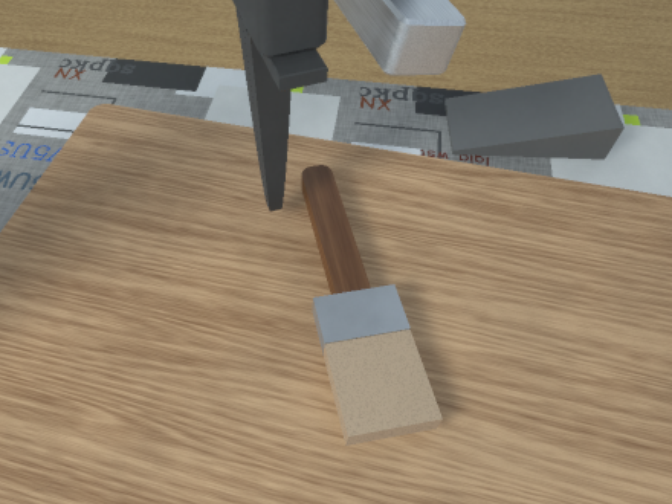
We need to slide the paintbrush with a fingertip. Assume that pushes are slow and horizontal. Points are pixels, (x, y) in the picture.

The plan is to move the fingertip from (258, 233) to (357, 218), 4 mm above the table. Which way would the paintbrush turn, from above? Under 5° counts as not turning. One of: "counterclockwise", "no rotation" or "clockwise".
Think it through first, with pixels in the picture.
In the picture, it goes mostly right.
The center of mass is at (354, 303).
The push's line passes above the center of mass.
Pushing right, above the center of mass, turns it clockwise.
Answer: clockwise
